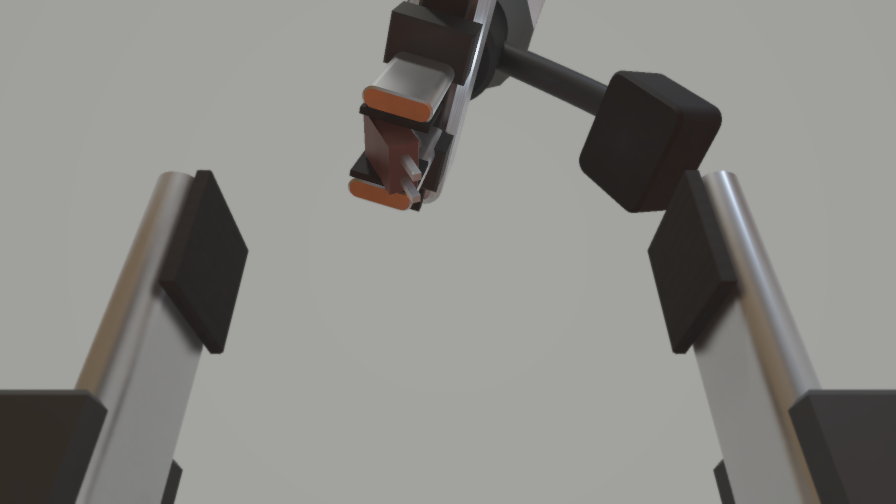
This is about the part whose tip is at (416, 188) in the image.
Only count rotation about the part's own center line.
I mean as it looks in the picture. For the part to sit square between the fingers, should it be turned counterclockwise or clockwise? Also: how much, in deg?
13° clockwise

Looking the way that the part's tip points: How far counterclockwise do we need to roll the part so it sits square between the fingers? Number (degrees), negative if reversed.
+13

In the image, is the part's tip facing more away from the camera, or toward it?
Toward

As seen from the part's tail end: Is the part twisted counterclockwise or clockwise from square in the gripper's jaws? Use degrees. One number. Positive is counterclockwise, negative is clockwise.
-13
